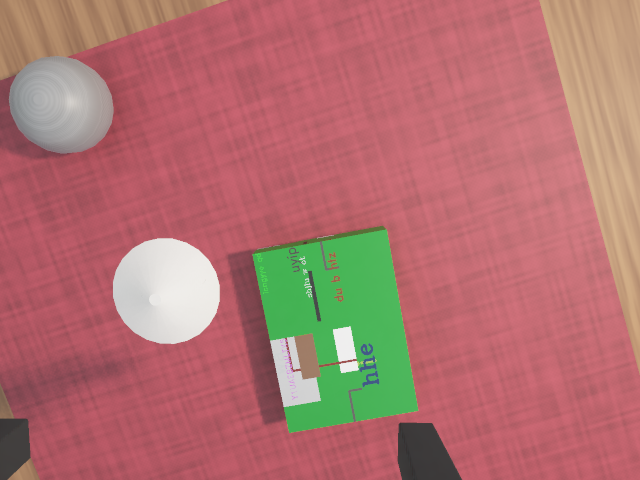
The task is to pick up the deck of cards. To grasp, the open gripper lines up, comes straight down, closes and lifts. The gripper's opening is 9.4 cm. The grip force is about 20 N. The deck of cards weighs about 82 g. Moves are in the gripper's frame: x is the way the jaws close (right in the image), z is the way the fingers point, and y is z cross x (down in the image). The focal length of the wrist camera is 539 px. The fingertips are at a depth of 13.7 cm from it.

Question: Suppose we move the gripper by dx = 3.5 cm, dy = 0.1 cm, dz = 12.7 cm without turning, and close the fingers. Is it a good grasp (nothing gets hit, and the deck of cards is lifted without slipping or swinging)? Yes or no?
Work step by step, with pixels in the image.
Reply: Open fingertips: [243, 313] and [436, 315]
Their height above the table: 1.1 cm
Way in: clear.
The fingers overlap it by 0.7 cm from their tips.
Width at the pads: 6.6 cm
Once gripped, the pads press on it about 10° from head-on.
Weight: about 82 g
Center of mass: [336, 328], 0.8 cm horizontally from the middle of where it's gripped
The pads can hold that.
Answer: Yes

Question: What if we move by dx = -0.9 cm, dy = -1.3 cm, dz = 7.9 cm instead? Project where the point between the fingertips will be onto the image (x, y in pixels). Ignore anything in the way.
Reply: [231, 311]

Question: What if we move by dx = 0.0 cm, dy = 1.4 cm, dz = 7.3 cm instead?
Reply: [253, 381]

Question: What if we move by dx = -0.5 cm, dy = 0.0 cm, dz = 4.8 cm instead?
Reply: [227, 371]
